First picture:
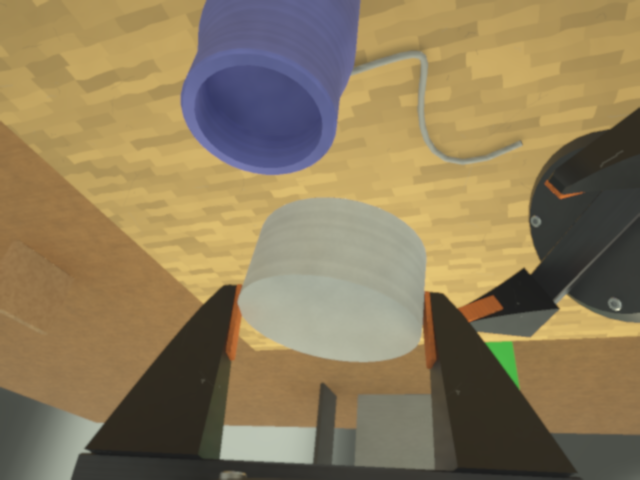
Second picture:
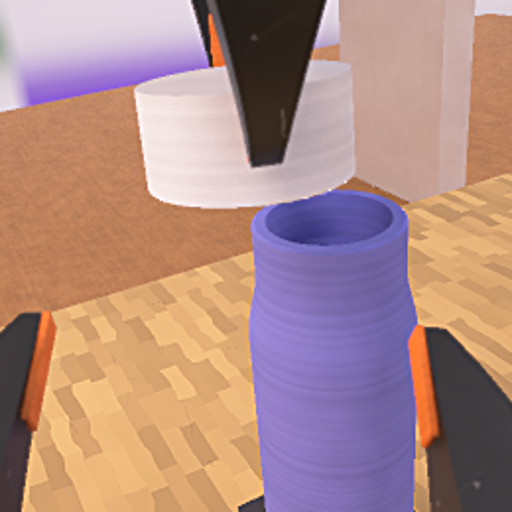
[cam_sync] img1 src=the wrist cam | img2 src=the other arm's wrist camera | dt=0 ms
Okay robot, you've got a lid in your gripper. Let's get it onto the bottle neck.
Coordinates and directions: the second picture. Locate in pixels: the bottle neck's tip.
(328, 217)
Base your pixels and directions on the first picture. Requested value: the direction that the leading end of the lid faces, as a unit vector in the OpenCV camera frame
[0.19, -0.80, 0.57]
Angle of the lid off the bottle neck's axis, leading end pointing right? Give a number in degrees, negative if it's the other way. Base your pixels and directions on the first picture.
5
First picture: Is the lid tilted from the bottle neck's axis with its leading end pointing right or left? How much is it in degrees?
Right, 5°
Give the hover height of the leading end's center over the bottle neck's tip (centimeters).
2.6 cm
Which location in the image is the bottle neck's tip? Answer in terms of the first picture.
(258, 122)
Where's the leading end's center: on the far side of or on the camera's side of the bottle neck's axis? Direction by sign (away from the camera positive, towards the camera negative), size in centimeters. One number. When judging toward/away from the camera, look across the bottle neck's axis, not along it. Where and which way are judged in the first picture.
2.1
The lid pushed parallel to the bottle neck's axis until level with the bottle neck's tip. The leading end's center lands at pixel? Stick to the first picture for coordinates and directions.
(346, 187)
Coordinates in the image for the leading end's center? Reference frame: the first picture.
(341, 252)
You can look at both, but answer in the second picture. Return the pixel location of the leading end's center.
(250, 176)
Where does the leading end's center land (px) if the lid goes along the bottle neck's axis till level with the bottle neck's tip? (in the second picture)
(258, 271)
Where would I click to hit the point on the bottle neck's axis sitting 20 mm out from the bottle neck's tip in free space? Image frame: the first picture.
(245, 172)
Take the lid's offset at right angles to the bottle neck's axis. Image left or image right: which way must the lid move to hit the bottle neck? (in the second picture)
Image right
